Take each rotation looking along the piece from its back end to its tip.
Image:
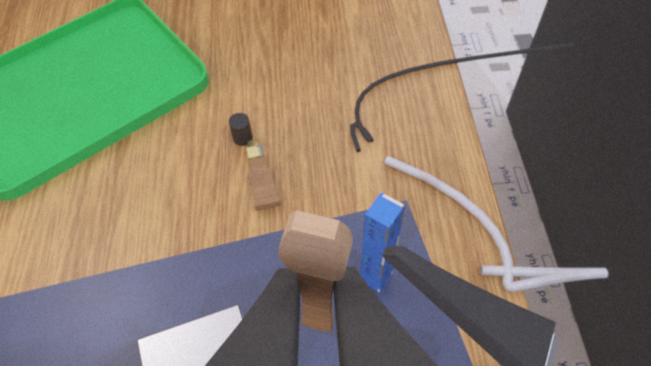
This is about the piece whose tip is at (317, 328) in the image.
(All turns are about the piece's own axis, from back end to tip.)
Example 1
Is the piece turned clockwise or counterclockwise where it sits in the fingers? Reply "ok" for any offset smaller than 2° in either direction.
clockwise
